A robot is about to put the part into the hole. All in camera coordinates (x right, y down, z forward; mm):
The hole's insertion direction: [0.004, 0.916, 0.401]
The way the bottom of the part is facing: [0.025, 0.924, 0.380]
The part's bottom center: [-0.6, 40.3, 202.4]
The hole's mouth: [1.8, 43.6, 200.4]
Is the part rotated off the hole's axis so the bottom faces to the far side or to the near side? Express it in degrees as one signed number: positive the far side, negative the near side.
-1
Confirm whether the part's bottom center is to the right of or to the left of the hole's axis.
left
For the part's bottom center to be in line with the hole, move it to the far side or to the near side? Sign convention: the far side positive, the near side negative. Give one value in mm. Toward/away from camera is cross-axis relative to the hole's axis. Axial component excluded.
-3
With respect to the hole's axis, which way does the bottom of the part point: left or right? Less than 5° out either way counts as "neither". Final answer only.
neither
